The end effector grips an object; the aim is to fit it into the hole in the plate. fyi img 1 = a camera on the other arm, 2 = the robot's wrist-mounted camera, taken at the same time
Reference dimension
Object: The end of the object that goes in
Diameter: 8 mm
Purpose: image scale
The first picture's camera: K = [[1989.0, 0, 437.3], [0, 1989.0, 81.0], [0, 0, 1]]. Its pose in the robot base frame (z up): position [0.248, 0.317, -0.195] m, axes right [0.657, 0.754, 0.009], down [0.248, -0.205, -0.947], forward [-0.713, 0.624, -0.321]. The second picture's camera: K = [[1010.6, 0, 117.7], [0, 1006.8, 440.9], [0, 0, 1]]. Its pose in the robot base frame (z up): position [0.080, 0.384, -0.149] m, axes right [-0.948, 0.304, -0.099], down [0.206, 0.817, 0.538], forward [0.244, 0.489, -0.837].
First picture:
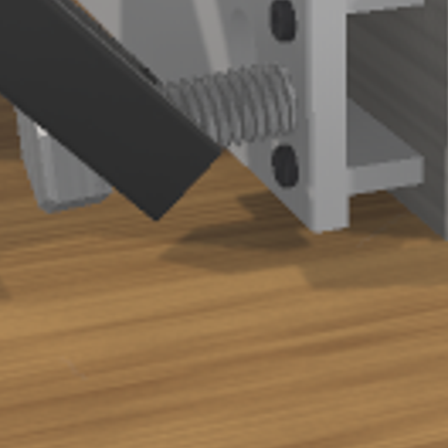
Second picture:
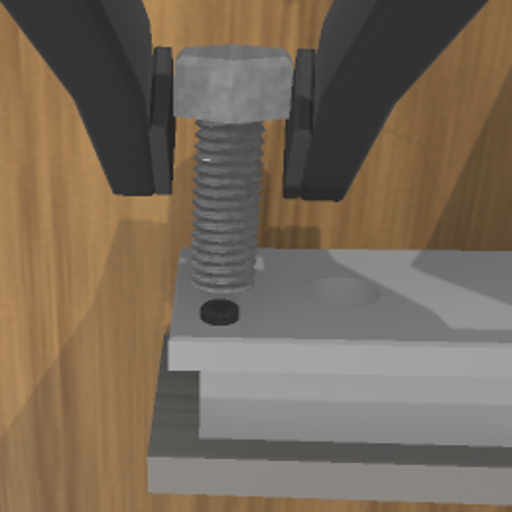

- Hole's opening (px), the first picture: (242, 48)
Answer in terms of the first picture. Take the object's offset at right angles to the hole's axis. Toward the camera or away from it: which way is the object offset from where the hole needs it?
Toward
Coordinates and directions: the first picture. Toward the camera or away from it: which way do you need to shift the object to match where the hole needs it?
Away
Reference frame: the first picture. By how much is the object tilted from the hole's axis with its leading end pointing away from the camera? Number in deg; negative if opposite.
-2
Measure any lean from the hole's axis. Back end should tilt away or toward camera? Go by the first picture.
toward
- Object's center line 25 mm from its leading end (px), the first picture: (44, 145)
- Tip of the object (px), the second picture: (222, 284)
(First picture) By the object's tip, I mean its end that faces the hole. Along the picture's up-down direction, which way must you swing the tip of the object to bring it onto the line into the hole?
Downward
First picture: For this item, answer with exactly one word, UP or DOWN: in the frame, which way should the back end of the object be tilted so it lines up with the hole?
UP
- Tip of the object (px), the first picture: (285, 97)
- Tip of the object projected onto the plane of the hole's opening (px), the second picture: (222, 287)
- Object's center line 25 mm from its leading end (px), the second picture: (233, 65)
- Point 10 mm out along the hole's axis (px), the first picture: (153, 59)
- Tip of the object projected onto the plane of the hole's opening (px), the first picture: (289, 96)
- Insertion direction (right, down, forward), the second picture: [0.03, 0.84, 0.54]
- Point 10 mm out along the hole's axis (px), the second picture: (350, 211)
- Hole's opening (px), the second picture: (342, 292)
